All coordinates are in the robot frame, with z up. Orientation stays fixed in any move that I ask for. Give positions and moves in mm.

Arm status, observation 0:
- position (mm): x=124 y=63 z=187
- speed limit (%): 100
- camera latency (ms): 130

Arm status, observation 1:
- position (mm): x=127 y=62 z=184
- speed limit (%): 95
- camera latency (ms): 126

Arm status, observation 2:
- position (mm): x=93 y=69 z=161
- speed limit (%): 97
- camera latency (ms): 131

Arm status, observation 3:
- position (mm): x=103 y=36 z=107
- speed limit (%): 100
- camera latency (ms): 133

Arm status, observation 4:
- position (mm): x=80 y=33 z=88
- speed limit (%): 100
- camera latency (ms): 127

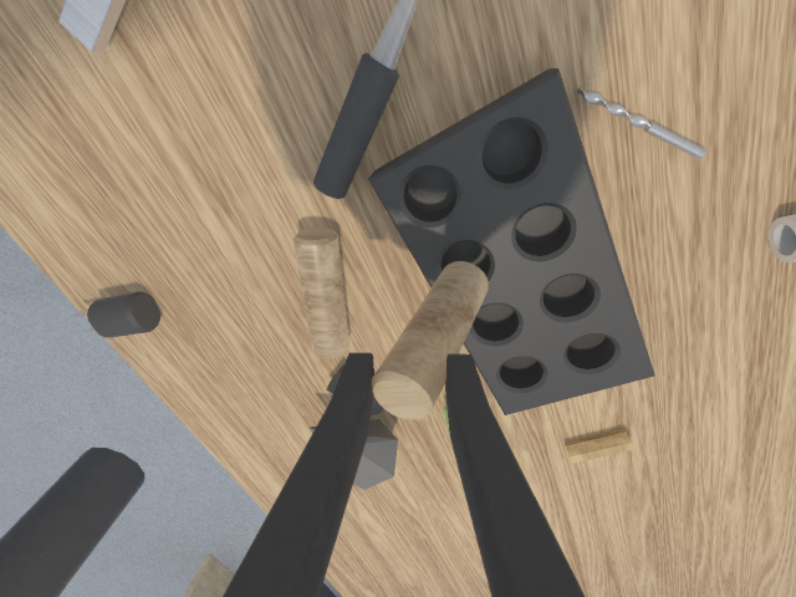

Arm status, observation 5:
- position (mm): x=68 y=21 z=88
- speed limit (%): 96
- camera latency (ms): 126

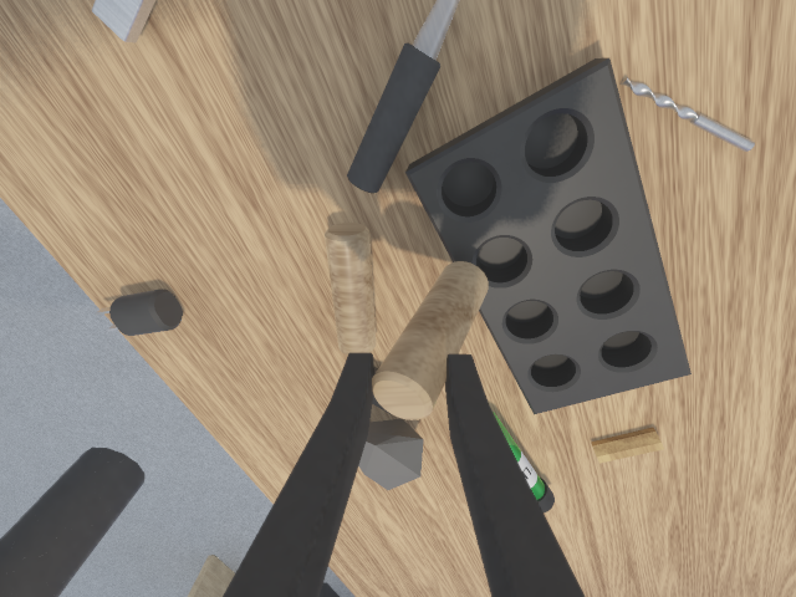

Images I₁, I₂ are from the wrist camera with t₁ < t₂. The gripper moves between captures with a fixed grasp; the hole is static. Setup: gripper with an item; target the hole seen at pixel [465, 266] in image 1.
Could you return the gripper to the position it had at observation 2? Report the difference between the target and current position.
x=25 y=48 z=73
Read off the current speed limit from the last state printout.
96%
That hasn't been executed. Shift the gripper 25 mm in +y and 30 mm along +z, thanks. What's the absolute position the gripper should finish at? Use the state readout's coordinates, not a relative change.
x=68 y=46 z=118
